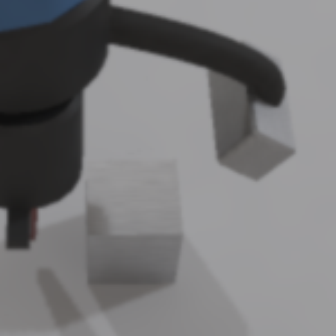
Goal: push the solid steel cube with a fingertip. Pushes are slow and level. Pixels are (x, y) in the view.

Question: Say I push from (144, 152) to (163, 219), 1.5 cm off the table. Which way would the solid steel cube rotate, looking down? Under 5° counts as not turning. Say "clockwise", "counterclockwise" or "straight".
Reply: clockwise
